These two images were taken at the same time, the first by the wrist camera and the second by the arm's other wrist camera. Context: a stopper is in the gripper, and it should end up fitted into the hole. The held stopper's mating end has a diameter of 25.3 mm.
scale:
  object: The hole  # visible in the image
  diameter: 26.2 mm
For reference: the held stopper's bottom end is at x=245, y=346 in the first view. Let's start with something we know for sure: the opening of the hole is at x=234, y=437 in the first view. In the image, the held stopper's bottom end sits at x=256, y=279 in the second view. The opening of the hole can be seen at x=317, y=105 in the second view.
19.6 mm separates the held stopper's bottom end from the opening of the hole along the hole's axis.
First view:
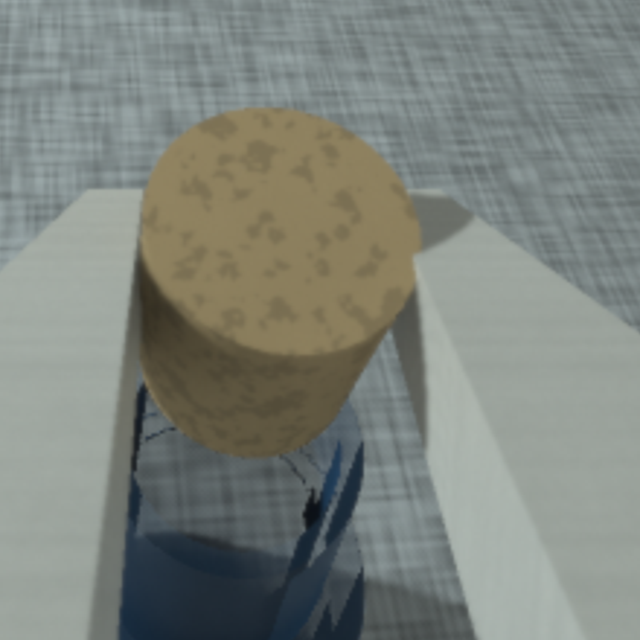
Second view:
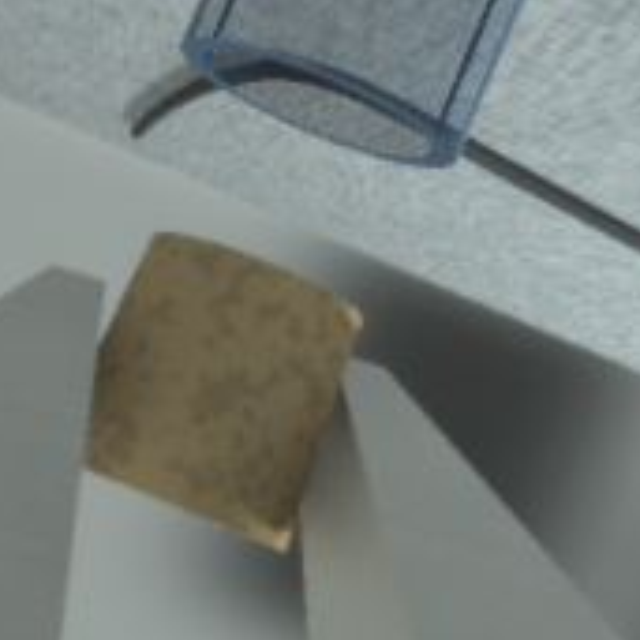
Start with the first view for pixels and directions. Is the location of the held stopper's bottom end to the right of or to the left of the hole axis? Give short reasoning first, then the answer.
Leading end at x=245, y=346, hole at x=234, y=437
Gap along the axis ≈ 19.6 mm
Pushed straight in, it lands at x=224, y=437
Its miss has a component of 10.3 px to the left
Scale that way ≈ 8.33 px/mm
Offset = 10.3 / 8.33 = 1.2 mm
Final answer: Left

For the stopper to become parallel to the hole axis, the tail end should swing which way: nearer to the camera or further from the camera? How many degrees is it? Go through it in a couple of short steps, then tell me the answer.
Leading end at x=245, y=346
20 mm back along its center line: x=273, y=249
If it were straight, that would be at x=272, y=233
The difference has a component of 14.7 px nearer to the camera
At about 8.22 px/mm, that's 14.7 / 8.22 = 1.8 mm
Its tail end leans asin(1.8 / 20) = 5° that way, so its leading end points further from the camera
Final answer: Further, 5°
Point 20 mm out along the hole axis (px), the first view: x=257, y=344
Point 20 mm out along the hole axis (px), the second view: x=243, y=278
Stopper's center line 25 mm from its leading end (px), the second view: x=166, y=499
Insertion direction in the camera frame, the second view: [0.39, -0.92, 0.03]
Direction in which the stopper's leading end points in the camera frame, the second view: [0.38, -0.92, 0.12]
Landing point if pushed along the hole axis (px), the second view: x=328, y=110
